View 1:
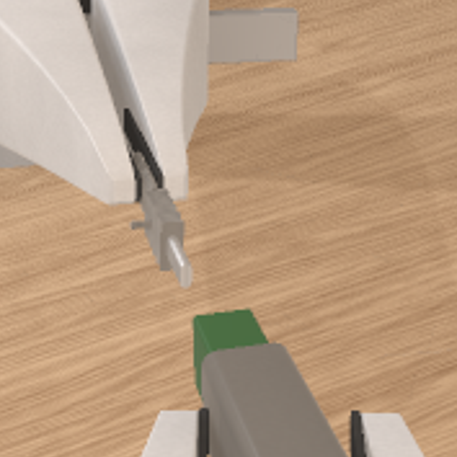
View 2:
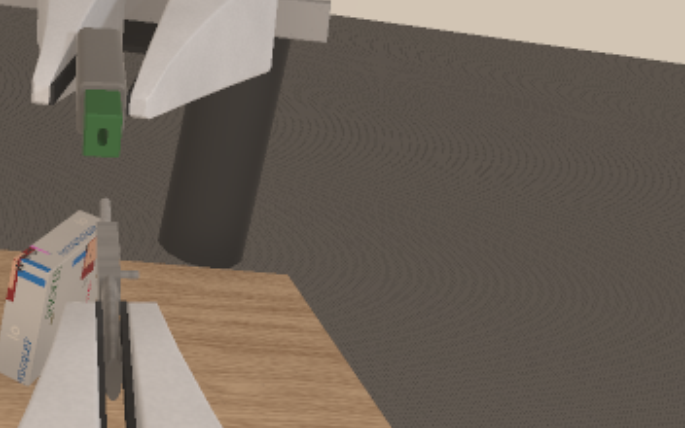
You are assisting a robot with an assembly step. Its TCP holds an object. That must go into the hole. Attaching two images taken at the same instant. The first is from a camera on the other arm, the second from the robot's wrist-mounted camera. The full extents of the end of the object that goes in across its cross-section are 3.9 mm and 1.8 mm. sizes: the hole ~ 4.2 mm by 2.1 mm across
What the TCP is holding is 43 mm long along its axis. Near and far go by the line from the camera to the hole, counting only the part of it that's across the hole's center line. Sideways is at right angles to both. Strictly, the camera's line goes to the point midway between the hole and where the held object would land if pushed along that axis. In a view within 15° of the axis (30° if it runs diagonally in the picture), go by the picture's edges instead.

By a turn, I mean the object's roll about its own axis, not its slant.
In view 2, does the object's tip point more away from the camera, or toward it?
away

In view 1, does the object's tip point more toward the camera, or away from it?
toward

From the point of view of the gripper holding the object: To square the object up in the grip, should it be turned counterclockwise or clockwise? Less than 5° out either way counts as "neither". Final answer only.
neither

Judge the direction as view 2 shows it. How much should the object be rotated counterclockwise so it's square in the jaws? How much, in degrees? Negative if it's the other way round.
0
